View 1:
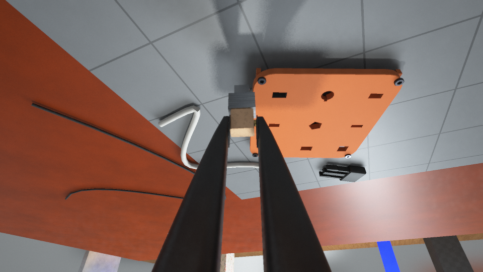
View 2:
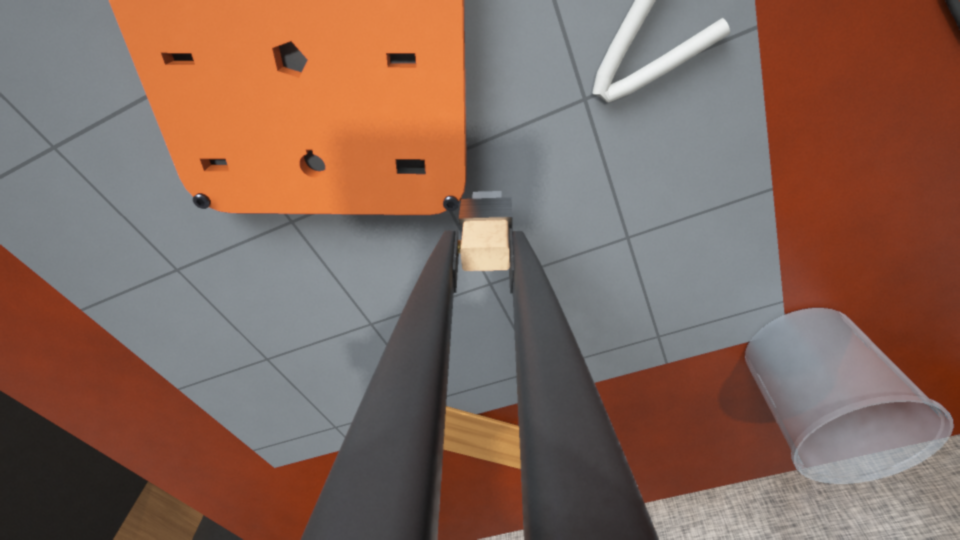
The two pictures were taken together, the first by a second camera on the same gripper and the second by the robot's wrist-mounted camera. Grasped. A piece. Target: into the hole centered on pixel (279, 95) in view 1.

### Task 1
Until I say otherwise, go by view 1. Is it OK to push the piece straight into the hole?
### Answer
No. Turn the piece 3° clockwise, as seen from its tail end. Shift the piece 25 mm right and 13 mm away from the camera. Then guide it straight in.
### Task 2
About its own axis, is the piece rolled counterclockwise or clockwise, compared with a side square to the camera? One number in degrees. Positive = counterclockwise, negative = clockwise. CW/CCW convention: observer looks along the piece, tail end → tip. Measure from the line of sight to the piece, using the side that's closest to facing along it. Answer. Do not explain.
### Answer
3
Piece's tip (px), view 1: (241, 87)
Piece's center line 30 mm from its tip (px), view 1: (242, 123)
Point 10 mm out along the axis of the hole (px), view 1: (280, 105)
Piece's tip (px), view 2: (487, 197)
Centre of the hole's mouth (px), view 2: (410, 166)
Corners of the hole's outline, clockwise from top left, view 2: (395, 159), (424, 159), (425, 174), (396, 174)
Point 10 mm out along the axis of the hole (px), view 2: (406, 179)
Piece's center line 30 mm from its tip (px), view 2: (485, 246)
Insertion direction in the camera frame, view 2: [0.01, -0.59, 0.81]
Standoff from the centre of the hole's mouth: 3 mm
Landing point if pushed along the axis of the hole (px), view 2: (487, 193)
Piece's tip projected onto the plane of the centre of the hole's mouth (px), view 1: (241, 84)
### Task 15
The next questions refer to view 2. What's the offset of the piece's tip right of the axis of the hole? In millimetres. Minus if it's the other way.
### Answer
28
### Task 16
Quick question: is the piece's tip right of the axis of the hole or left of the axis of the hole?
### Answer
Right
